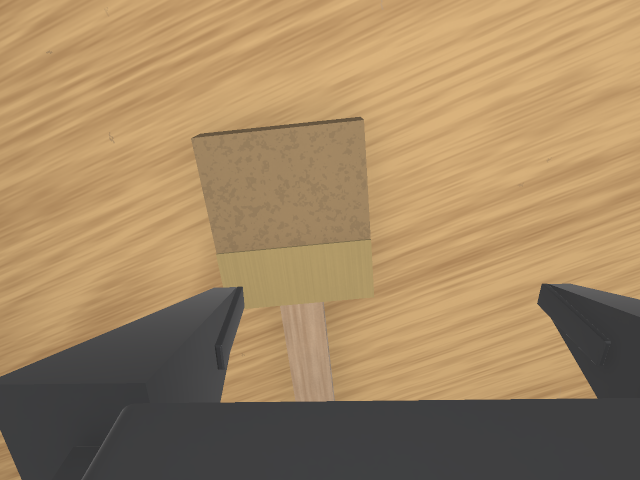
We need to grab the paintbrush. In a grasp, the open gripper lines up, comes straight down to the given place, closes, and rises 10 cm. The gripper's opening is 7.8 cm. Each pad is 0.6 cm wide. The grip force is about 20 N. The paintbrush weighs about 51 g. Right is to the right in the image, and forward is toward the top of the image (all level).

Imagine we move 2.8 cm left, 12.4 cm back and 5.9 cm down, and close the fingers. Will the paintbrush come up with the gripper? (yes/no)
yes
